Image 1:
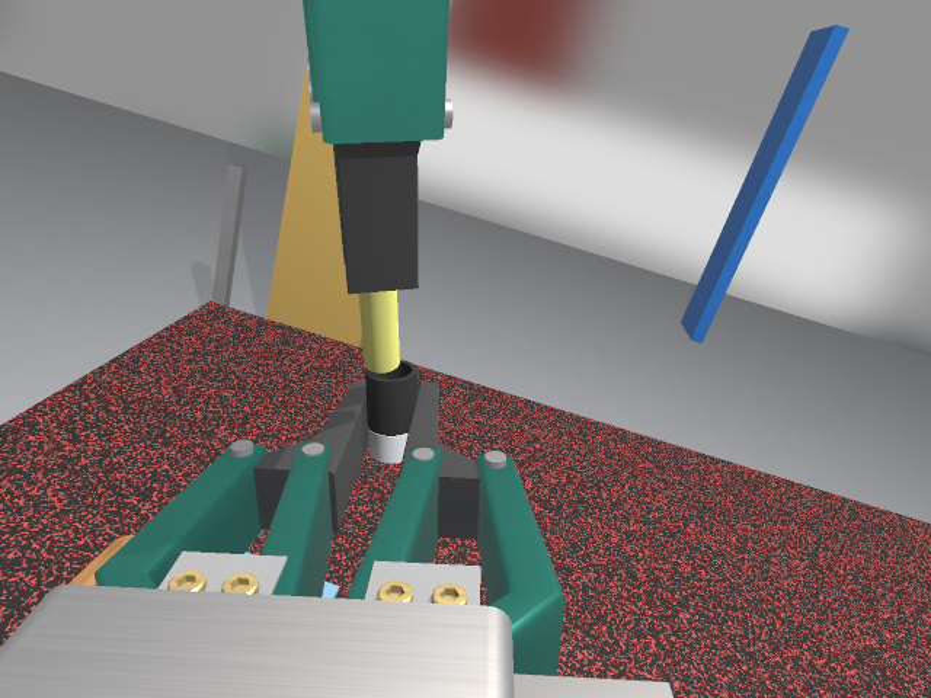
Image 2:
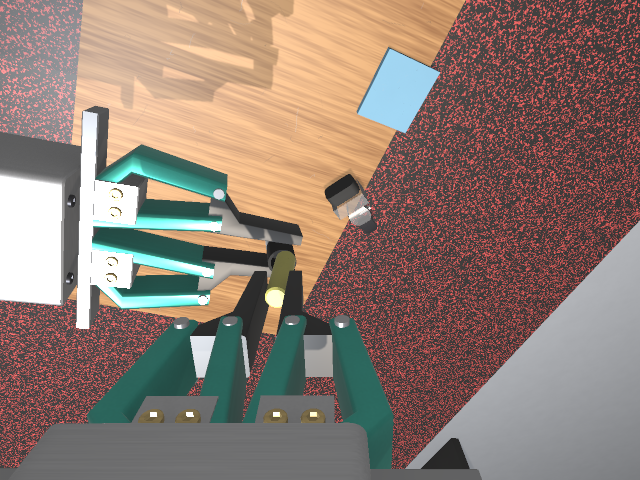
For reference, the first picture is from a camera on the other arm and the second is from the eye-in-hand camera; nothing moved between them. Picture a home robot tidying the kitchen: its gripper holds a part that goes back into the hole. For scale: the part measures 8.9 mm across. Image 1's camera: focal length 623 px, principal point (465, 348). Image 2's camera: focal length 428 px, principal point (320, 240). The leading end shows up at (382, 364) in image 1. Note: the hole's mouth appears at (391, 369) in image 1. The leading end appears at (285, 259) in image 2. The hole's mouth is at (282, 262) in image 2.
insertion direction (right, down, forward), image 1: [-0.03, 0.91, 0.41]
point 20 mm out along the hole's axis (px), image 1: (389, 295)
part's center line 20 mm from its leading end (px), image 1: (378, 296)
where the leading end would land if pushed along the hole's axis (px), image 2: (285, 258)

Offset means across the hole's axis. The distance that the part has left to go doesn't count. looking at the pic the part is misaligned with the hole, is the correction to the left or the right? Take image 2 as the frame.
to the left

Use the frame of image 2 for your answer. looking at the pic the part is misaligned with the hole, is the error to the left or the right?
to the right
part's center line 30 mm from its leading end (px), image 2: (278, 290)

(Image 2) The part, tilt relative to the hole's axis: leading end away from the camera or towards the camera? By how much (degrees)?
away, 3.5°

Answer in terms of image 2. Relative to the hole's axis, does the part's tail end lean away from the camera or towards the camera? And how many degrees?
towards, 3.5°
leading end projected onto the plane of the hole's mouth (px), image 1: (382, 367)
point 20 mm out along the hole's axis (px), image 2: (286, 284)

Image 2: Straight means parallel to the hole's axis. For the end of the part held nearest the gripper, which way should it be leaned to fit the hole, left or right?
right

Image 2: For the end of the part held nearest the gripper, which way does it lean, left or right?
left

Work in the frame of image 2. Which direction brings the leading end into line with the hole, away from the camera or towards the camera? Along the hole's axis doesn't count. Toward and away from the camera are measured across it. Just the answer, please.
away

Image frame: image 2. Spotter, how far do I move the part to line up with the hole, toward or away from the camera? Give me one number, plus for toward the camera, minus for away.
-2 mm
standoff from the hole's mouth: 1 mm

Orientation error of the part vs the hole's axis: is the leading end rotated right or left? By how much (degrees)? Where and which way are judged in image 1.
right, 1.2°

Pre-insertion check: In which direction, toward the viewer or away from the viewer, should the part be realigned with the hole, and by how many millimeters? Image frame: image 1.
Toward the viewer, 2 mm

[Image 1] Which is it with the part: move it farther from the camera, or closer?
Move it closer to the camera, 2 mm.
